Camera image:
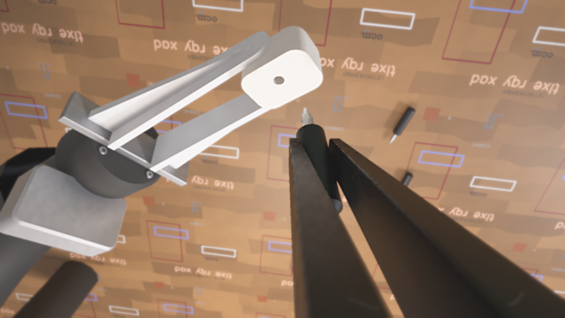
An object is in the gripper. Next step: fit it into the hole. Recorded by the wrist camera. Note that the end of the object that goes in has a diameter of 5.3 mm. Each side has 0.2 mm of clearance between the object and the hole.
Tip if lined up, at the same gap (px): (280, 108)
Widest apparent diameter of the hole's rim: 12 px
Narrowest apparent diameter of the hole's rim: 9 px

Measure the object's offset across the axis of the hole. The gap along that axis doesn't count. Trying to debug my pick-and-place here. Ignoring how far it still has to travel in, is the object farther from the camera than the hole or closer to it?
Farther
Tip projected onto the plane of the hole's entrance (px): (302, 80)
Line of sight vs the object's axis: 38 degrees
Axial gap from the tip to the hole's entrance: 18.7 mm

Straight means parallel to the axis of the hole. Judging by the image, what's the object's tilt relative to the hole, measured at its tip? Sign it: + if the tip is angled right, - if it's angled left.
-3°

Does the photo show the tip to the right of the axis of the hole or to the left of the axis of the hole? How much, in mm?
Right, 11.1 mm

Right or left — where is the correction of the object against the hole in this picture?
Left

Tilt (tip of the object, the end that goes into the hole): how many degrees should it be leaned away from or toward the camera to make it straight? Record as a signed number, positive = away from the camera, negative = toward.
-9°
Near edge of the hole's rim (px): (278, 75)
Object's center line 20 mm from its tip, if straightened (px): (308, 143)
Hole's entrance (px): (278, 80)
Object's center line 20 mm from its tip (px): (310, 138)
